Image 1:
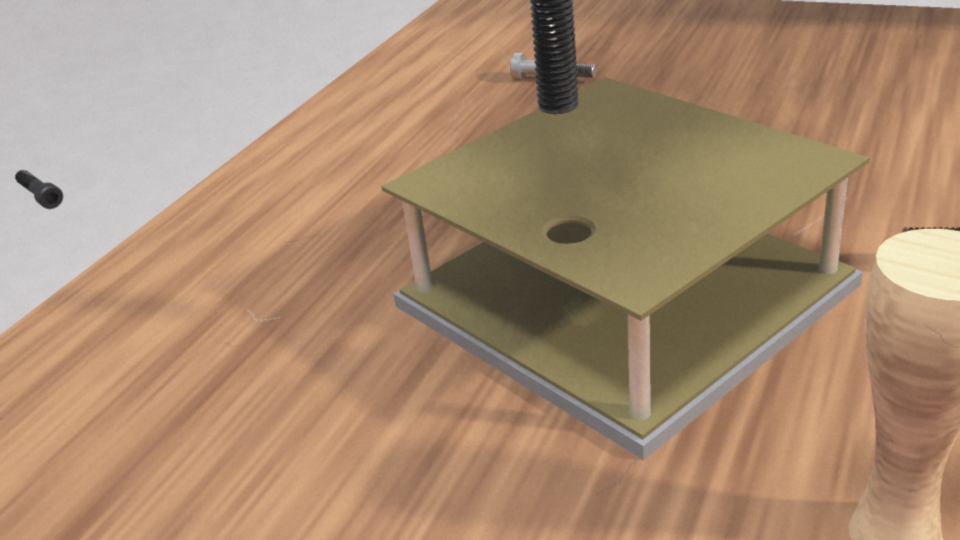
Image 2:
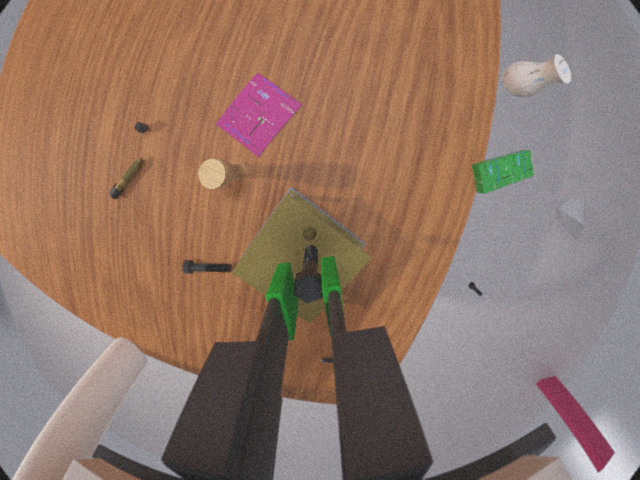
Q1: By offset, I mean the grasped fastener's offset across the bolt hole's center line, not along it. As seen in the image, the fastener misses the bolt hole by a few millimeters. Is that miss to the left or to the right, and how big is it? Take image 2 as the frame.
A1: To the right, 1.6 mm
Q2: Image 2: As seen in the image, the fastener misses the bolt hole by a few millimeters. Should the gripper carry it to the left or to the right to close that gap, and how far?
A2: To the left, 1.6 mm
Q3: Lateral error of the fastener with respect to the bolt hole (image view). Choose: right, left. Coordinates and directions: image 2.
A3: Right
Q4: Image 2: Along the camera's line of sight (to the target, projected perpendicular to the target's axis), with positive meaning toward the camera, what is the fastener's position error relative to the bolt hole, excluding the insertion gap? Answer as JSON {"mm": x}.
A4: {"mm": -3.7}
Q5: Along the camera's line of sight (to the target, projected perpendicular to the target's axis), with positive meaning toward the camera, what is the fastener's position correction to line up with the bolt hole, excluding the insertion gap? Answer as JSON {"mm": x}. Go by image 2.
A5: {"mm": 3.7}
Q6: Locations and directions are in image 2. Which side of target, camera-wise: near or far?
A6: Far.
